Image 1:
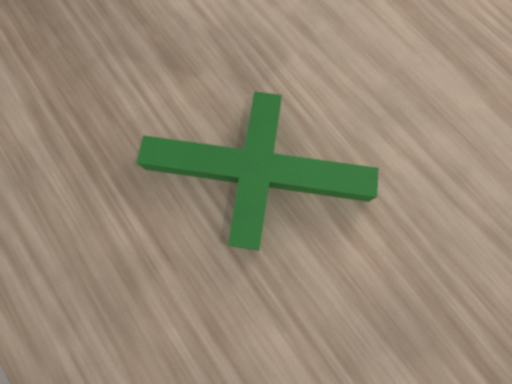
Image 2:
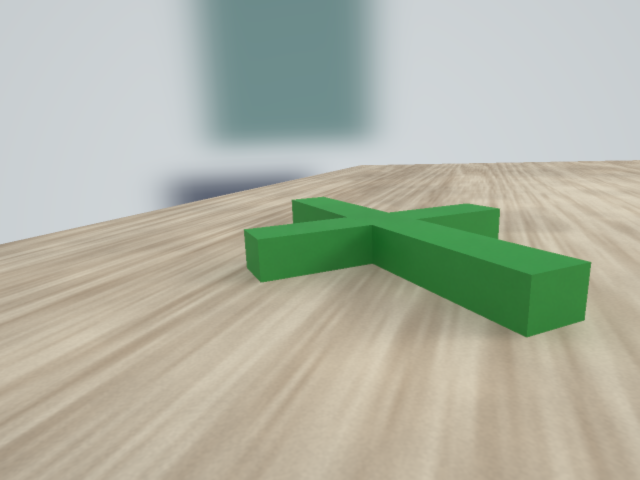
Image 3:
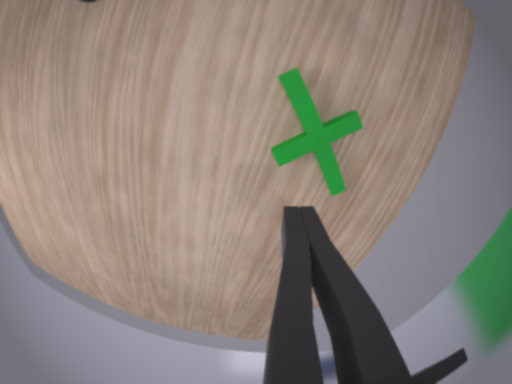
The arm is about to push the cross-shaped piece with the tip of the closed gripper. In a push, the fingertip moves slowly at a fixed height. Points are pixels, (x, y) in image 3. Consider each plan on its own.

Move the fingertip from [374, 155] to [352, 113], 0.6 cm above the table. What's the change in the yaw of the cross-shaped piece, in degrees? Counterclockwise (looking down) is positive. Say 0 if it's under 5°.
21

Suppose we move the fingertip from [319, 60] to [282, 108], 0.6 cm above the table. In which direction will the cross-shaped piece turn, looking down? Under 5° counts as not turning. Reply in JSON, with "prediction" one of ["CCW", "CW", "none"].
{"prediction": "CCW"}

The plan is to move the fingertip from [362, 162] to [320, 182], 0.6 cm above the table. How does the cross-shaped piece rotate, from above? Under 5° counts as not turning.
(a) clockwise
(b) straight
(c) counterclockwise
a

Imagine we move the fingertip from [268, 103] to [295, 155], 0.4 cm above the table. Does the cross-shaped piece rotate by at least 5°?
Yes.

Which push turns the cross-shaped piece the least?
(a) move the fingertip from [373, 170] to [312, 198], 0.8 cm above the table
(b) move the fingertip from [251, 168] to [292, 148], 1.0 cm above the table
(b)

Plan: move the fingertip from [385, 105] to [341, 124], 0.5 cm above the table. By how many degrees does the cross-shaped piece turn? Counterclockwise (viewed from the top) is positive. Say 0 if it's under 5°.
0

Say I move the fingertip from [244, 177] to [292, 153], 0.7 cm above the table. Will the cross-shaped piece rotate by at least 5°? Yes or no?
No

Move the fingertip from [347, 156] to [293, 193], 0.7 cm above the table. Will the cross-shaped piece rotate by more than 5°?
Yes

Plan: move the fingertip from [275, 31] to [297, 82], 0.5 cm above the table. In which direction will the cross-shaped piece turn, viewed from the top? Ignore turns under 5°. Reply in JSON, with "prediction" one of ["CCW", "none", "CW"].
{"prediction": "none"}

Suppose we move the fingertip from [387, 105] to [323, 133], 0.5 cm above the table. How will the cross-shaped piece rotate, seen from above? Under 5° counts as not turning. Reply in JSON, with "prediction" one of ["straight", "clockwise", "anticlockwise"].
{"prediction": "straight"}
